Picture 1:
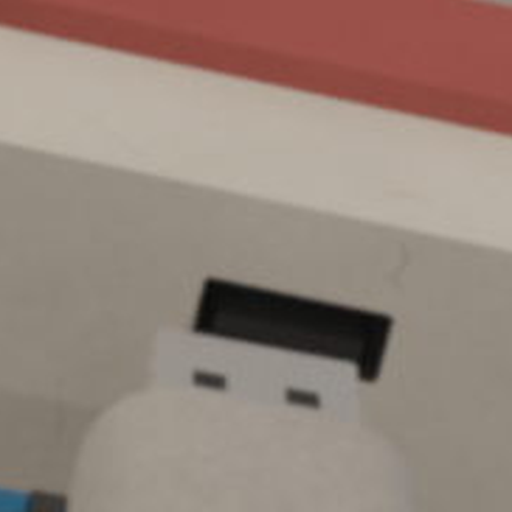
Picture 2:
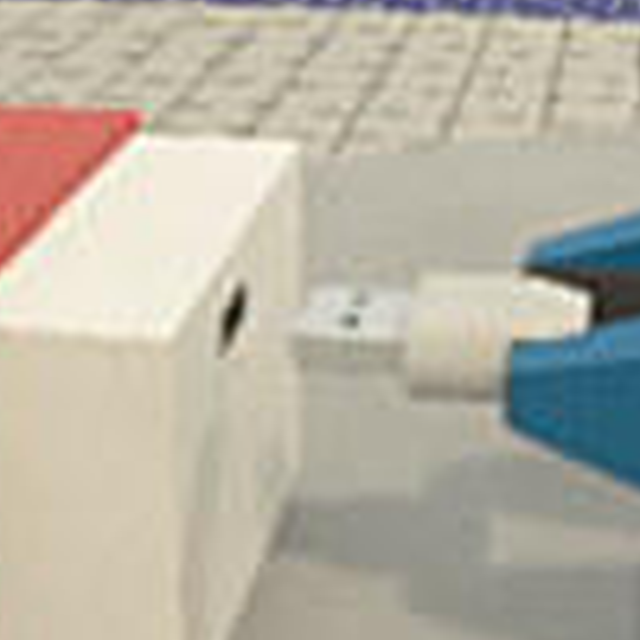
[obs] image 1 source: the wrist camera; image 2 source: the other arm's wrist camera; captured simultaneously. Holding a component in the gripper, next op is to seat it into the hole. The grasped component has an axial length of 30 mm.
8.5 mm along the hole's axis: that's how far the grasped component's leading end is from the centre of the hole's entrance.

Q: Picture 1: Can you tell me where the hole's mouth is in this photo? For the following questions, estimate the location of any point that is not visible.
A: [291, 330]

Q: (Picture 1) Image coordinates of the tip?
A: [250, 378]

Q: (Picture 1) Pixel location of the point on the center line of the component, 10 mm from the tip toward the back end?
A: [247, 466]

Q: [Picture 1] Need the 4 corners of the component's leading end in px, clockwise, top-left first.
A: [157, 324], [357, 362], [342, 431], [143, 394]

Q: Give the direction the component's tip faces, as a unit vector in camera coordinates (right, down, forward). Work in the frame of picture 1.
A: [0.02, -0.17, 0.99]

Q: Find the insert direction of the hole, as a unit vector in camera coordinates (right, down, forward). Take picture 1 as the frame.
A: [0.00, -0.19, 0.98]

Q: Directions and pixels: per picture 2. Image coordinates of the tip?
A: [303, 327]

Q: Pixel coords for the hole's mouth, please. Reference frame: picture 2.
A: [232, 317]

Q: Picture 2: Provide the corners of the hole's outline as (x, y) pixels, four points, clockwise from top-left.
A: [244, 276], [245, 317], [220, 360], [219, 318]

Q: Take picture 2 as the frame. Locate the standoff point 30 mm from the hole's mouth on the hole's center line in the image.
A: [506, 336]

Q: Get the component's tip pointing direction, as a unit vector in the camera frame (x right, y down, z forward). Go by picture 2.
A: [-0.98, -0.05, 0.20]

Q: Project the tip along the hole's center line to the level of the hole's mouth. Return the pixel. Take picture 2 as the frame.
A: [226, 322]

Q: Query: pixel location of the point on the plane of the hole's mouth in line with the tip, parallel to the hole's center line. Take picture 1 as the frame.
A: [250, 312]

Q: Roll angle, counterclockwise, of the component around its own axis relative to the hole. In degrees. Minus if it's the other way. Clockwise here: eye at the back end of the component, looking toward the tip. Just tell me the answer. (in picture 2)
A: +1.8

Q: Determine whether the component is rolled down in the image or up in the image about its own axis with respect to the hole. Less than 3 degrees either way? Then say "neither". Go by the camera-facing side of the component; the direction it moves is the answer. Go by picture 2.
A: neither

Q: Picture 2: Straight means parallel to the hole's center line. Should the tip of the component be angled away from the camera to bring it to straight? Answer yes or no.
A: no

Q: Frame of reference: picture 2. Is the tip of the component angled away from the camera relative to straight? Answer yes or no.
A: yes

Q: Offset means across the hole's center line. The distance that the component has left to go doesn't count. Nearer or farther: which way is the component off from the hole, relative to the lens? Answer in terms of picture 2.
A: Nearer

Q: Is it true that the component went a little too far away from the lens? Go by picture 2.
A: No
